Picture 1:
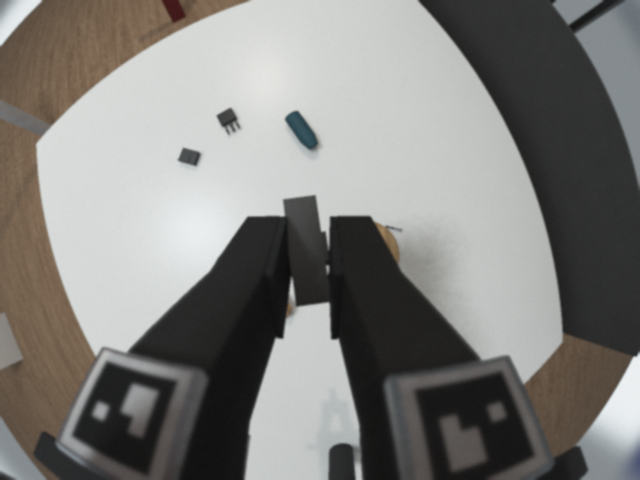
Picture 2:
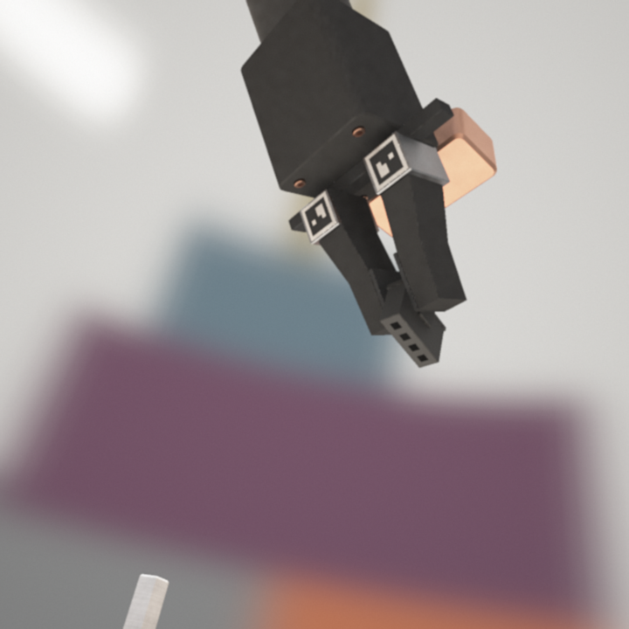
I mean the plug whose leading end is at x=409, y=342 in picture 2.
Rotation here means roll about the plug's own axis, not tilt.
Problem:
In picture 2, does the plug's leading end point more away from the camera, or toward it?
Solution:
Toward
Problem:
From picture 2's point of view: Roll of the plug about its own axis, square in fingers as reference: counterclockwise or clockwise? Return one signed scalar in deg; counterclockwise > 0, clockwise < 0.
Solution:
-8
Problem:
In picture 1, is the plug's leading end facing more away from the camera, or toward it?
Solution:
Away
